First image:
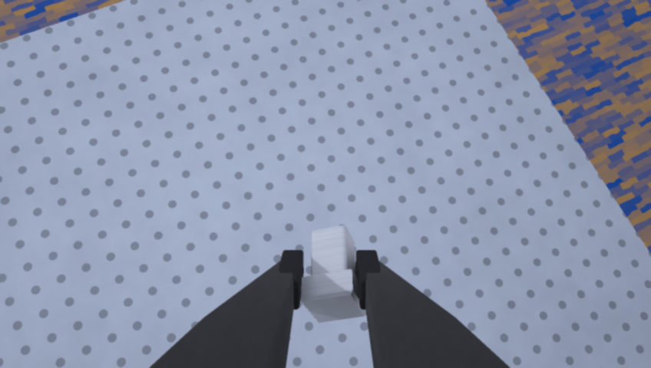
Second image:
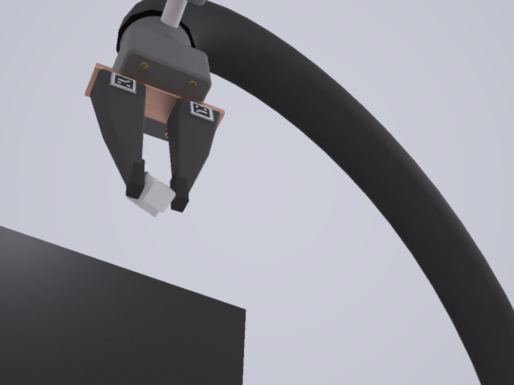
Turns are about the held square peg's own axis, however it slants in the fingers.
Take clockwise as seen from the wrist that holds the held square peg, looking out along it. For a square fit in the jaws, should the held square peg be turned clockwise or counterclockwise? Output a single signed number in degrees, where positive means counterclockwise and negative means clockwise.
-18
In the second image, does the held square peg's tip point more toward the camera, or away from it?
Toward
